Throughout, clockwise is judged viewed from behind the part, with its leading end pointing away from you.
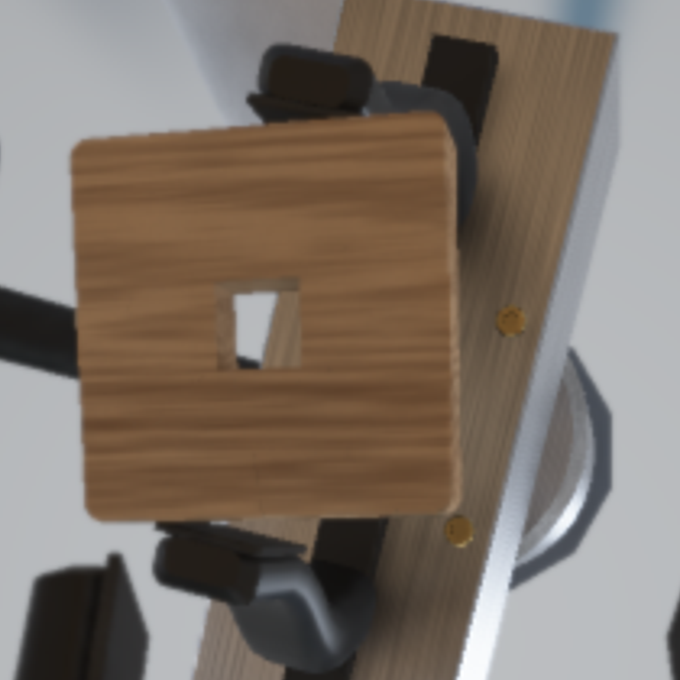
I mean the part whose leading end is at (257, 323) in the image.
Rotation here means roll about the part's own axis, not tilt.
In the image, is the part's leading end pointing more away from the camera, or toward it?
toward
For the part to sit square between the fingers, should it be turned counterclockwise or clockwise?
counterclockwise
